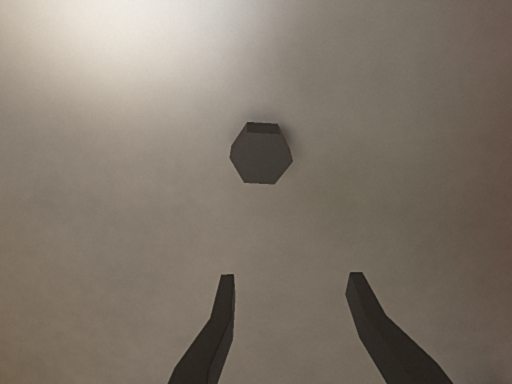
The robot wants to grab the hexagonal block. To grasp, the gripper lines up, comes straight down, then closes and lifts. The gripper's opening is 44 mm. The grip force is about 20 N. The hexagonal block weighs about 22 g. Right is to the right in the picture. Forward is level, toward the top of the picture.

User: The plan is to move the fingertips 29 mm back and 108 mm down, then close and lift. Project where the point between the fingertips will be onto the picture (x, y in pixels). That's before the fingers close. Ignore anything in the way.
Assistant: (272, 198)

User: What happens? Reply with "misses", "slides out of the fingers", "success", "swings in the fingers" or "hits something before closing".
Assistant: misses

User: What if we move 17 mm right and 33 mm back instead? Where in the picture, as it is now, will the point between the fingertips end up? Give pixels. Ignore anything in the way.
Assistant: (325, 334)

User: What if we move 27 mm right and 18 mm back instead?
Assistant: (351, 313)

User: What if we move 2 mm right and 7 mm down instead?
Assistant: (293, 271)

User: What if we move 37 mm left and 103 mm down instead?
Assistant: (220, 165)
